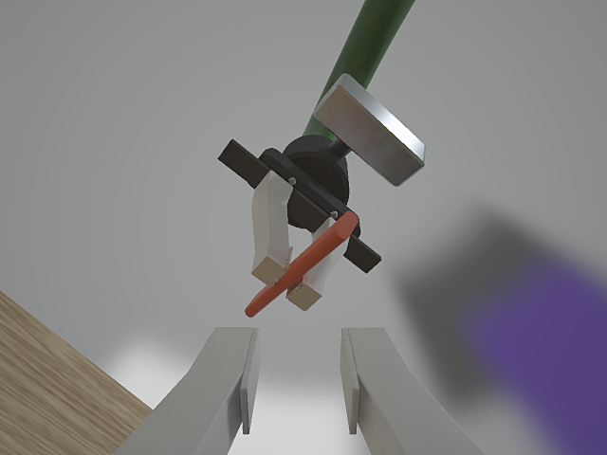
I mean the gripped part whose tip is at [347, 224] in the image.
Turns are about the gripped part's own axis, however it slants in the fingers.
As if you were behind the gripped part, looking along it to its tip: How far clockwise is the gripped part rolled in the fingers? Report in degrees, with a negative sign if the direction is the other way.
-10.0
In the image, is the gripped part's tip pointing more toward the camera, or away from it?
Toward
